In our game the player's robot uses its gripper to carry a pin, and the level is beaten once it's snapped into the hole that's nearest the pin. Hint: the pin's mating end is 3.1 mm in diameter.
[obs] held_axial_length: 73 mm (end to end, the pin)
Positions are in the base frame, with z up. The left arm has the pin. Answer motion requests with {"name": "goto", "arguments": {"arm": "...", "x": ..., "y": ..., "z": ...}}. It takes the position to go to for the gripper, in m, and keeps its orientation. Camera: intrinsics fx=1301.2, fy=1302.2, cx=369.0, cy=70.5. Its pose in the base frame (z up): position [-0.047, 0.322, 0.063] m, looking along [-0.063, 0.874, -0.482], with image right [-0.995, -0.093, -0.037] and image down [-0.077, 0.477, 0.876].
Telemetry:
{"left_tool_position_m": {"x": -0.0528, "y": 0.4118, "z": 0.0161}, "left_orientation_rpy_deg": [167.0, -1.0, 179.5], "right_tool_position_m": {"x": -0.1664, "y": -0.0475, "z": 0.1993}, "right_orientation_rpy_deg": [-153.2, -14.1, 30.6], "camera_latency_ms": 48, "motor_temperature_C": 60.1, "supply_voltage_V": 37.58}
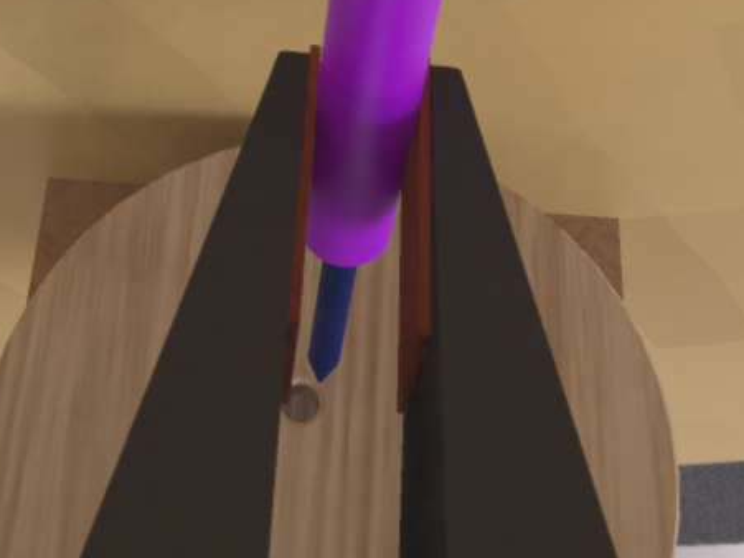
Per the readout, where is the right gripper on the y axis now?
-0.0475 m

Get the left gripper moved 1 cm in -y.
{"name": "goto", "arguments": {"arm": "left", "x": -0.0528, "y": 0.4018, "z": 0.0161}}

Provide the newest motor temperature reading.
60.1 C

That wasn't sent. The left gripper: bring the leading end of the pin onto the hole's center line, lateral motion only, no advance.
{"name": "goto", "arguments": {"arm": "left", "x": -0.0511, "y": 0.4118, "z": 0.0182}}
